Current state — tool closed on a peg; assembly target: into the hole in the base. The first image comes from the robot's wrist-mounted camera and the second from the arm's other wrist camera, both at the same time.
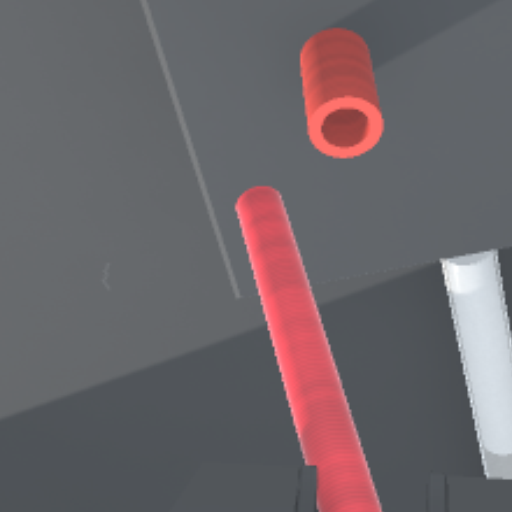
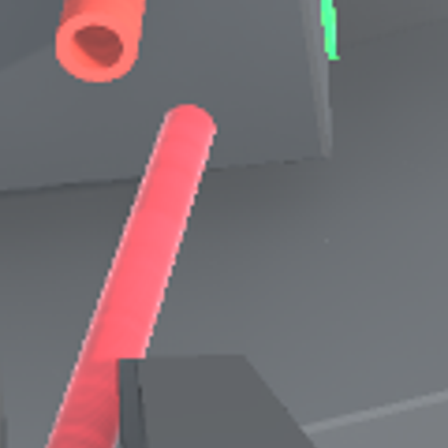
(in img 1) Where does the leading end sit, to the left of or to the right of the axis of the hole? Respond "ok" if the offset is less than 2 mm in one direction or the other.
left
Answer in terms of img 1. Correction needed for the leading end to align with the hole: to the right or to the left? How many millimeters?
right, 9.2 mm
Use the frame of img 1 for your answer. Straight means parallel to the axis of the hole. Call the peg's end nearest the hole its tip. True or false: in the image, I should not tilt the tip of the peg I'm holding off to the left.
True
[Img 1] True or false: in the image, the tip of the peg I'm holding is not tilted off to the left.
False
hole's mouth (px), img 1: (345, 127)
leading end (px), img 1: (259, 204)
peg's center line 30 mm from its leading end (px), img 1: (331, 446)
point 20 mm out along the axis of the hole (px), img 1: (366, 258)
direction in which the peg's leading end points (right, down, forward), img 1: [-0.20, -0.60, 0.77]
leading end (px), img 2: (189, 126)
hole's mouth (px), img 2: (96, 47)
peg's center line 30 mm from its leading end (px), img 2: (105, 372)
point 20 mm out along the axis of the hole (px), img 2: (71, 180)
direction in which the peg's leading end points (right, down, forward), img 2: [0.29, -0.62, 0.73]
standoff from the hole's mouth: 11.7 mm
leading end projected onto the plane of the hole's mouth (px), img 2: (196, 51)
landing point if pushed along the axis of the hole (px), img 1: (254, 131)
